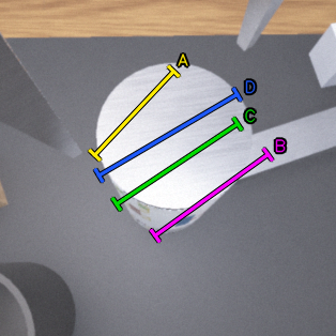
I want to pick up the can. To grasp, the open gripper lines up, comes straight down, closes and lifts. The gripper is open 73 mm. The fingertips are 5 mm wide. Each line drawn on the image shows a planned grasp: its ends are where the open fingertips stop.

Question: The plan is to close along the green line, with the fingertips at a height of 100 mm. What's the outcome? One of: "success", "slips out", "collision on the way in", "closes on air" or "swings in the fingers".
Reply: success
